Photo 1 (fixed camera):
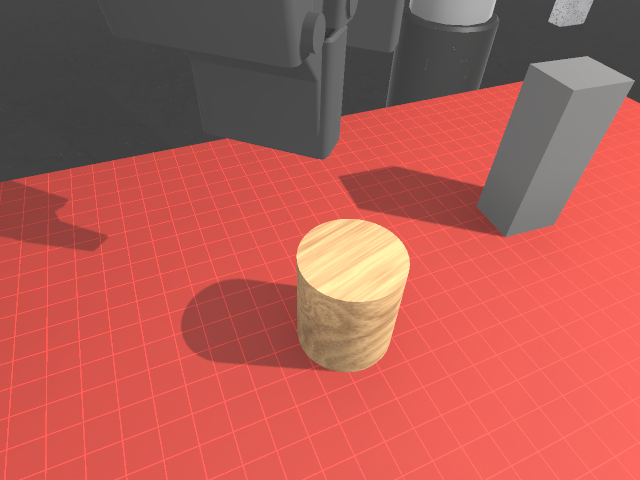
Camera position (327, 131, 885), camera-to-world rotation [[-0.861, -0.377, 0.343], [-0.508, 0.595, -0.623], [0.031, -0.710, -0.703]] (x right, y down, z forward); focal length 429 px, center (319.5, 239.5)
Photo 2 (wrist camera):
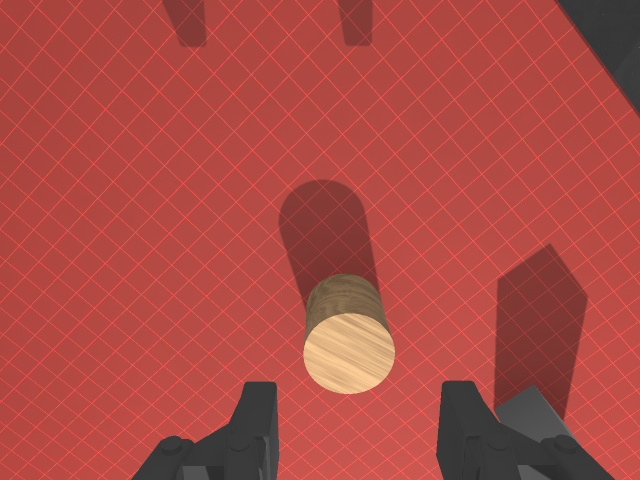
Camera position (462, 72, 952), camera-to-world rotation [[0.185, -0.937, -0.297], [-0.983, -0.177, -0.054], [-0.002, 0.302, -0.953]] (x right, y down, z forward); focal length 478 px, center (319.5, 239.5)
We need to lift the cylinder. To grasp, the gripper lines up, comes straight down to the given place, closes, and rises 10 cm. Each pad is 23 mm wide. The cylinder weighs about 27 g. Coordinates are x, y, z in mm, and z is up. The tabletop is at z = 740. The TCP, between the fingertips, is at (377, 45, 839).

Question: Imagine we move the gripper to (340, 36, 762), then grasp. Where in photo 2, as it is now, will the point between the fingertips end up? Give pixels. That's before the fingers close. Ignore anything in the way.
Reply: (347, 378)

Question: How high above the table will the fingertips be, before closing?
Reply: 22 mm

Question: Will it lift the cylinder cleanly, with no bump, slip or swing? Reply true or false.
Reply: false
